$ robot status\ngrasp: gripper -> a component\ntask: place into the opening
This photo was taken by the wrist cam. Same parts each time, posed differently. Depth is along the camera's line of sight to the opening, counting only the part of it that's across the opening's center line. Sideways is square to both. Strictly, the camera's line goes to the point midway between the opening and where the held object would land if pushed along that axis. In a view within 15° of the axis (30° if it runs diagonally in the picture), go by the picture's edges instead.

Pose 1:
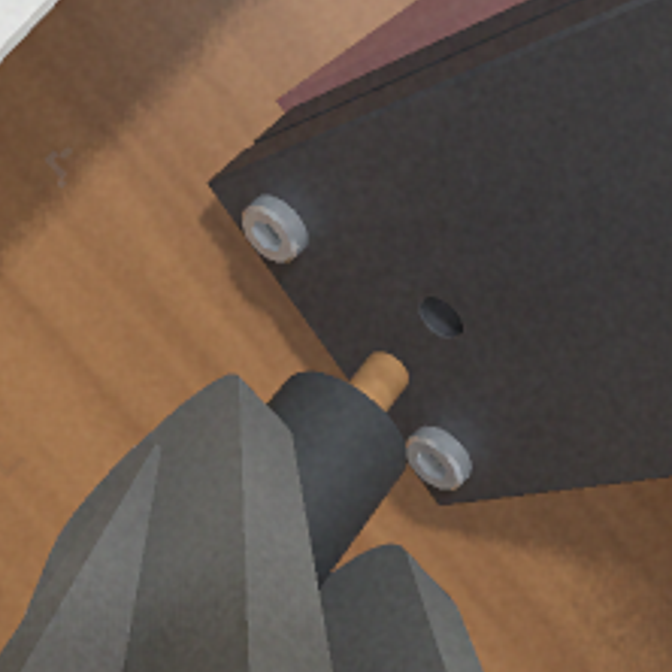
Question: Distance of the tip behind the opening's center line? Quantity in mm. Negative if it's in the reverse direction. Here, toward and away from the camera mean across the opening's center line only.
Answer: 1
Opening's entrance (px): (440, 318)

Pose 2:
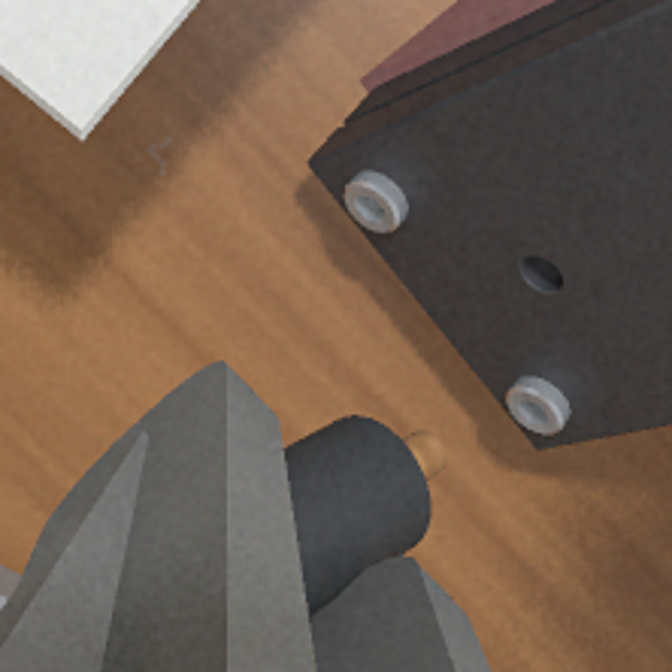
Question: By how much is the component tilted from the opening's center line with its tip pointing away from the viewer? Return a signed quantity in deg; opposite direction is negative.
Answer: 13
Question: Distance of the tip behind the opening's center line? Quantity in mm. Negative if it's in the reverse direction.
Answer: 1
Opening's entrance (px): (541, 274)

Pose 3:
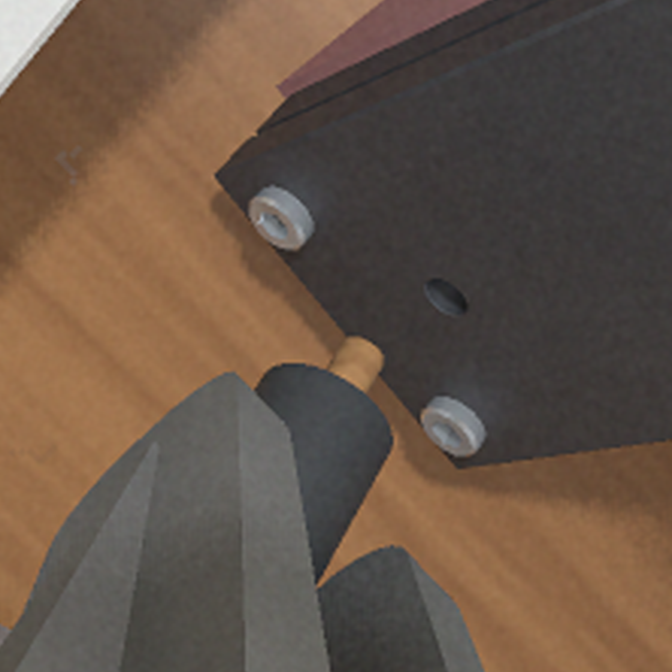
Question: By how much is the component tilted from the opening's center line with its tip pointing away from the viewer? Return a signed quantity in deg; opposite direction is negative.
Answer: 5
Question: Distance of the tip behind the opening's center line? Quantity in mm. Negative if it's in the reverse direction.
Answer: -2
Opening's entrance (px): (446, 297)

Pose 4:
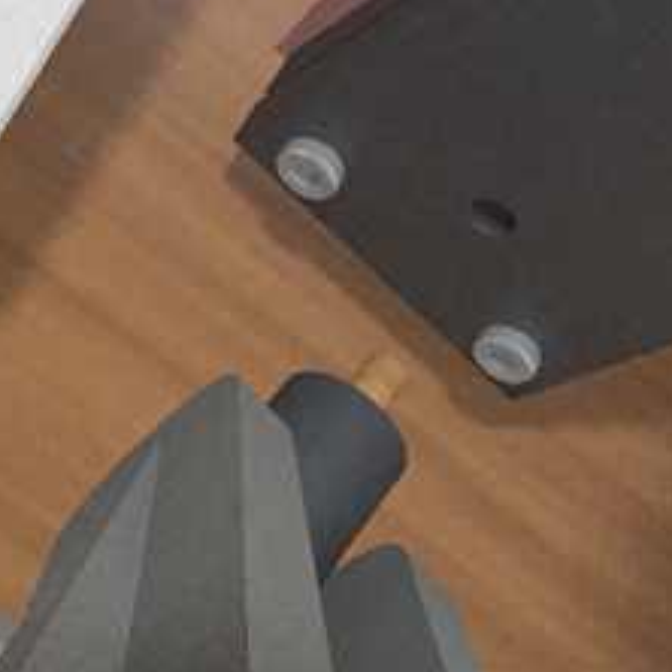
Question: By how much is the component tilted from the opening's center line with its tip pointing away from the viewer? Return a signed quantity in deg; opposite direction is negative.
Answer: 0
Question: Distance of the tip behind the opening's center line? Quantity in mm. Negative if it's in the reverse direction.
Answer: 3
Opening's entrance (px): (491, 217)

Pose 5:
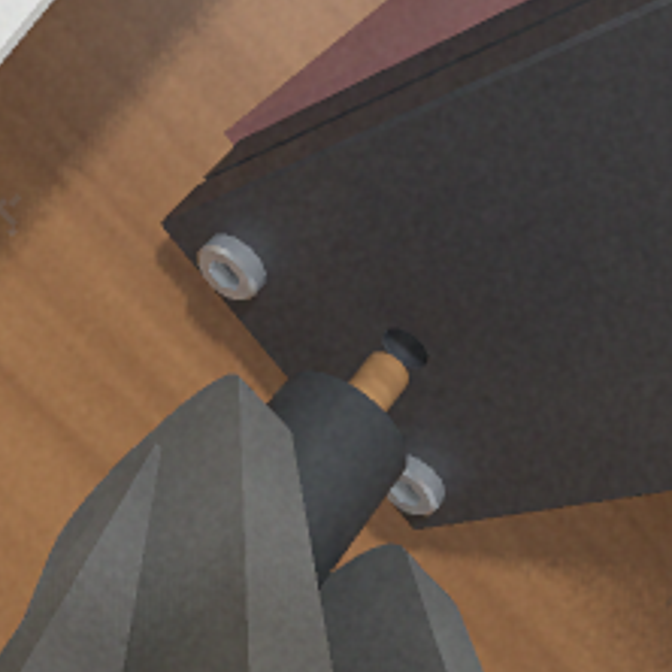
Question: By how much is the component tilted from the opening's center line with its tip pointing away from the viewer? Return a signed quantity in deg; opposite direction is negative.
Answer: 0
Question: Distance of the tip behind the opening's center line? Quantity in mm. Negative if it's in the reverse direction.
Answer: 0
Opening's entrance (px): (405, 348)

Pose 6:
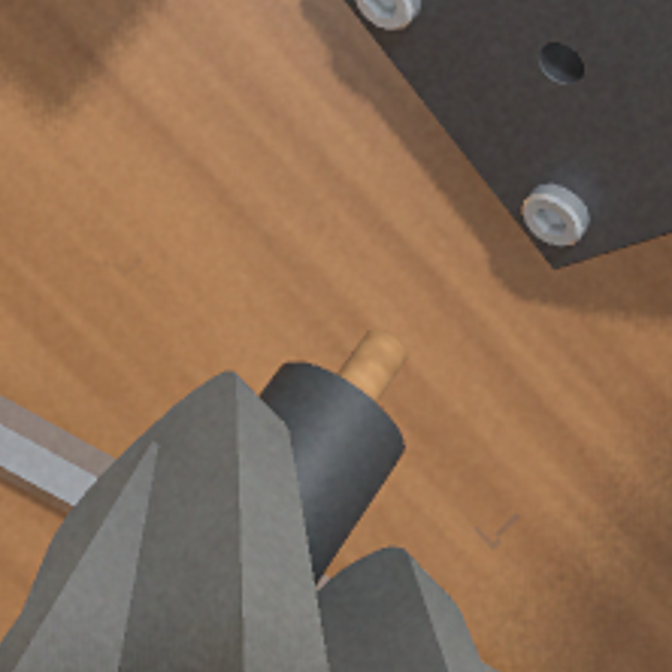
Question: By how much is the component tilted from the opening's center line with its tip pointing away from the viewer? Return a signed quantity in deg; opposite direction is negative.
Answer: -10
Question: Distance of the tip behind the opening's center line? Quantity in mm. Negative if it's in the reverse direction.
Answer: 8
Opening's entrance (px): (561, 64)

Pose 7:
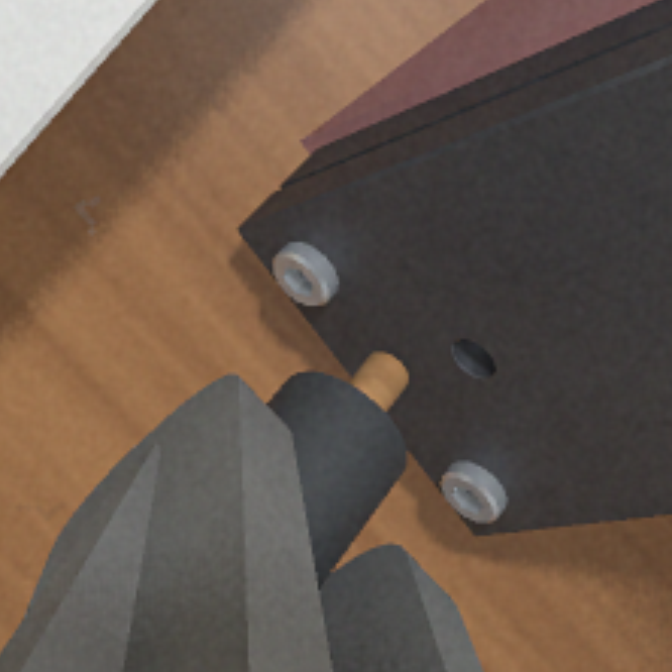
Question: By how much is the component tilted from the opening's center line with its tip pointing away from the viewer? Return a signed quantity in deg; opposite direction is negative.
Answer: 1
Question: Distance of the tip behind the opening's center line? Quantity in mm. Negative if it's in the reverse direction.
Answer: -2
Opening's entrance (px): (473, 359)

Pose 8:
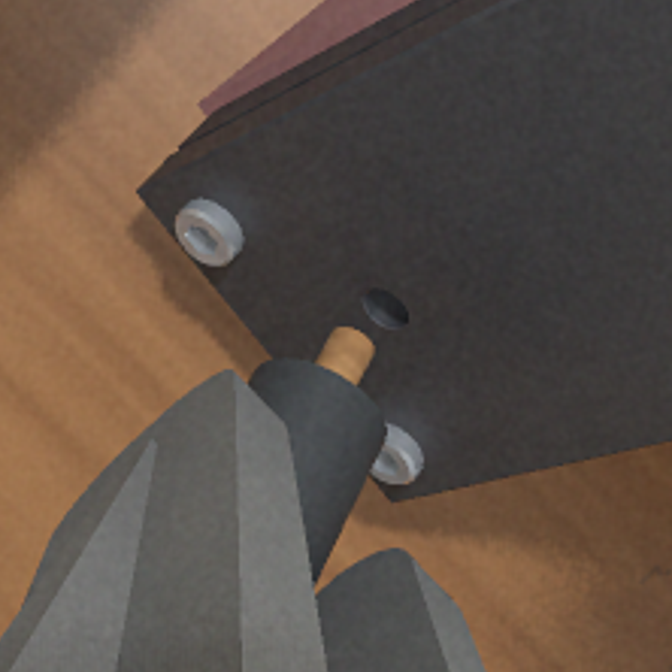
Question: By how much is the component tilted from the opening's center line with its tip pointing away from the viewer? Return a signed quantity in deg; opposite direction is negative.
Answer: -3
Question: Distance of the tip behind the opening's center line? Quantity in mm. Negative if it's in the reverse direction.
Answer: 2
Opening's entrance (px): (385, 309)
